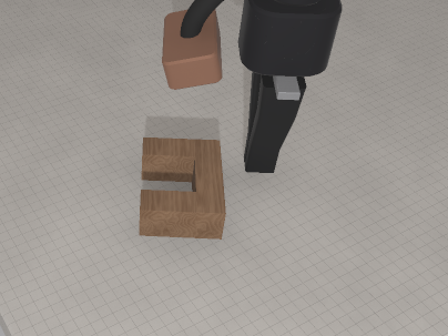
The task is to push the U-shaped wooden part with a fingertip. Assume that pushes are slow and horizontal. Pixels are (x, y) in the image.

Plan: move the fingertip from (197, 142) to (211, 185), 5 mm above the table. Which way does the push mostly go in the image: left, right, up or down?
down

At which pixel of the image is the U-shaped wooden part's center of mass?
(187, 186)

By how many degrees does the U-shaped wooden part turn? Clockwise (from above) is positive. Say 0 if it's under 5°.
15
